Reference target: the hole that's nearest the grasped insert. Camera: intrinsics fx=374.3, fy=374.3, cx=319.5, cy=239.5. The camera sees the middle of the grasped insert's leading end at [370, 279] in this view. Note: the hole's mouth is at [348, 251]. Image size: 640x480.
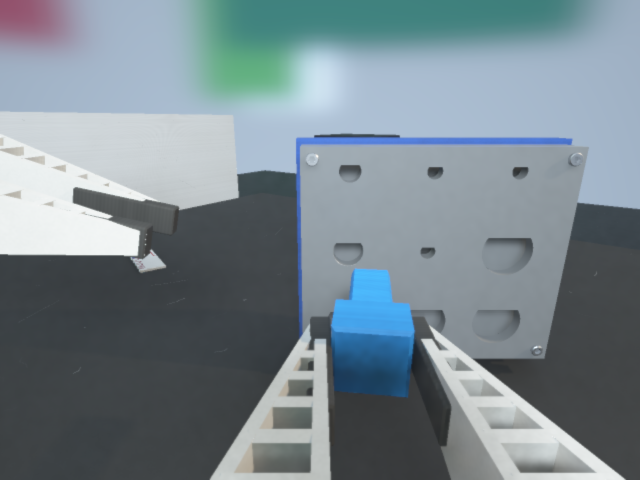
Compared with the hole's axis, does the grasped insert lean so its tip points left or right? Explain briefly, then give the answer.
Tip at [370, 279]
30 mm back along its center line: [370, 323]
If it were straight, that would be at [383, 319]
The difference has a component of 13.1 px left
At about 3.34 px/mm, that's 13.1 / 3.34 = 3.9 mm
Its tail end leans asin(3.9 / 30) = 7° that way, so its tip points right
Answer: right

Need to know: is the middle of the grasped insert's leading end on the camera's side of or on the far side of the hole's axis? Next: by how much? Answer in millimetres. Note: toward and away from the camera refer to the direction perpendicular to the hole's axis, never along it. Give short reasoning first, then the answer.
Tip at [370, 279], hole at [348, 251]
Gap along the axis ≈ 43.6 mm
Pushed straight in, it lands at [358, 243]
Its miss has a component of 5.6 px towards the camera
Scale that way ≈ 1.93 px/mm
Offset = 5.6 / 1.93 = 2.9 mm
Answer: 2.9 mm to the camera's side
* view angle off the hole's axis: 20°
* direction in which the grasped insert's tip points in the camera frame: [0.12, -0.34, 0.93]
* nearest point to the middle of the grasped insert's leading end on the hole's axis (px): [356, 290]
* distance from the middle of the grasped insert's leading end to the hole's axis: 6.7 mm
